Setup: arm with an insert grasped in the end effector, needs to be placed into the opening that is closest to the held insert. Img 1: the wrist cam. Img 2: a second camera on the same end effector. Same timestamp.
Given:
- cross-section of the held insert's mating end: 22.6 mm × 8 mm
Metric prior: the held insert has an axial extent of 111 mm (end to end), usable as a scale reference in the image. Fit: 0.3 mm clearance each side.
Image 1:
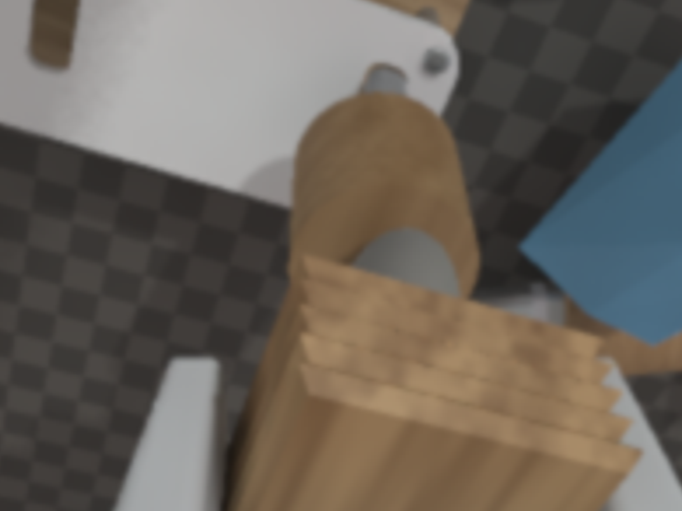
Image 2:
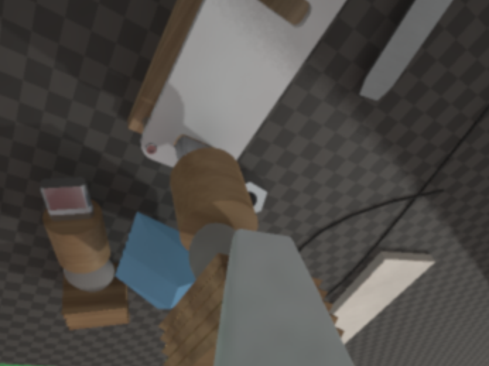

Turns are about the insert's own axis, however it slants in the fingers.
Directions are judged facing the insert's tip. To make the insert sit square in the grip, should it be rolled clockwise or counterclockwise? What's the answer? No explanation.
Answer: clockwise
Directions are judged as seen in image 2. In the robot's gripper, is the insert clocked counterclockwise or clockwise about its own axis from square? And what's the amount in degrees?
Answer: clockwise, 19 degrees
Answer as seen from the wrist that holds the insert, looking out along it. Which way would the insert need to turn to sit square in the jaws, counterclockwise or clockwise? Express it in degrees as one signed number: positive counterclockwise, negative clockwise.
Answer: 19
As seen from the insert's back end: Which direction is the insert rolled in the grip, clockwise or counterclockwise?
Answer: clockwise
